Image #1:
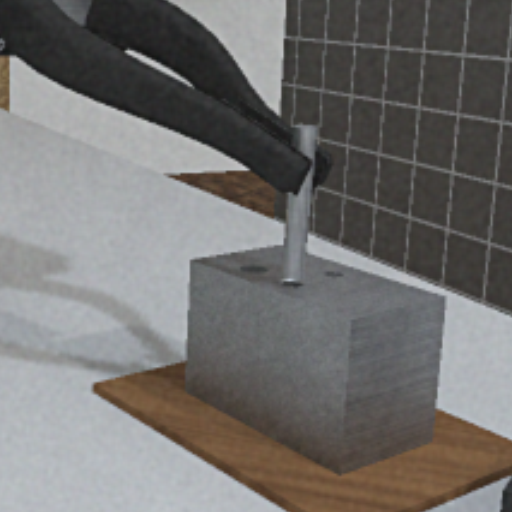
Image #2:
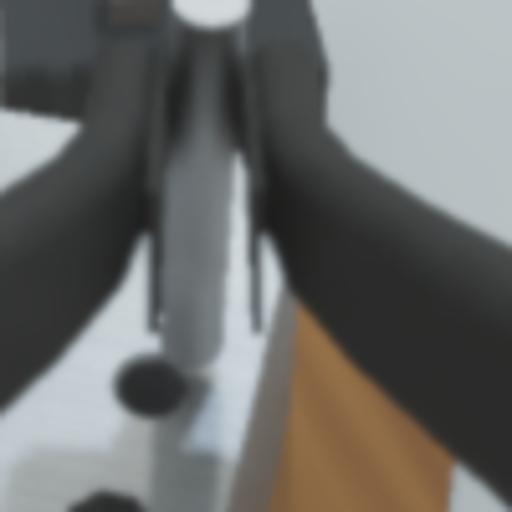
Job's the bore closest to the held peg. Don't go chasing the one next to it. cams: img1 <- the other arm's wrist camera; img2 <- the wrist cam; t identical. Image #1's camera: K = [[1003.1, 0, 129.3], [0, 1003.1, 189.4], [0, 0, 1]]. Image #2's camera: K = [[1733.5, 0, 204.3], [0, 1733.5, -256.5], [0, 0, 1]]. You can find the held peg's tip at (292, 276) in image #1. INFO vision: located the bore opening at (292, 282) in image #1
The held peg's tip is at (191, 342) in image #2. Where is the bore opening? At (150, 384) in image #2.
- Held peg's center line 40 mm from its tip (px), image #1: (304, 134)
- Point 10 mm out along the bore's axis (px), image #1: (294, 248)
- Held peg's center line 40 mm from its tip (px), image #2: (209, 21)
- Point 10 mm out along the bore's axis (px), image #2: (150, 316)
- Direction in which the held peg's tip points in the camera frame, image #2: [-0.04, 0.86, 0.51]
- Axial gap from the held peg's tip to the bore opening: 3.1 mm
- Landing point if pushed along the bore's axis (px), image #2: (191, 363)
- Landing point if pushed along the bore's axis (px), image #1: (291, 287)

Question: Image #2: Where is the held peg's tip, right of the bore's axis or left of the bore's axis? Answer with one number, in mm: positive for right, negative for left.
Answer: 3.9

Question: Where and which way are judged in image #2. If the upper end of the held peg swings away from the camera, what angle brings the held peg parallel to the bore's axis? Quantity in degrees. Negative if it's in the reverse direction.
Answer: -2.6

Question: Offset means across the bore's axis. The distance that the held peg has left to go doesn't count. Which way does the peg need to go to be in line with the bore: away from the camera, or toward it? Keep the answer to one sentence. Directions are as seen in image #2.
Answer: It needs to go toward the camera.

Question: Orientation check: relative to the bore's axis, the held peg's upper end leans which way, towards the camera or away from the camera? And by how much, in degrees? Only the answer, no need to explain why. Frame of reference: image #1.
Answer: Towards, 2.7°

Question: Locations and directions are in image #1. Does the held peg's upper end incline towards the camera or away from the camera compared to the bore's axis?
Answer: Towards
